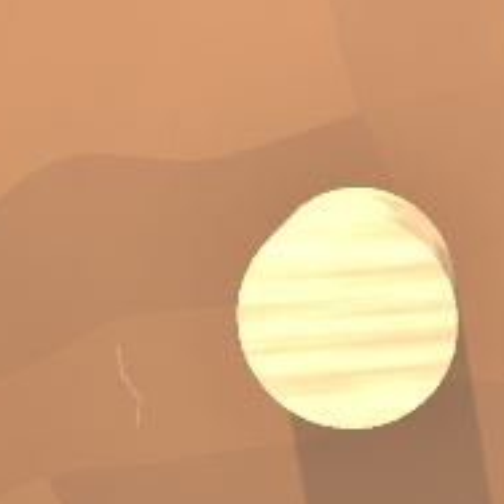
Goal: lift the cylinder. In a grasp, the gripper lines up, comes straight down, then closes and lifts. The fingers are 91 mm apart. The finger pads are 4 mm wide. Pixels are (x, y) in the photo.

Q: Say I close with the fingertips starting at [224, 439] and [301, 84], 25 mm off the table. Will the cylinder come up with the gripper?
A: No.
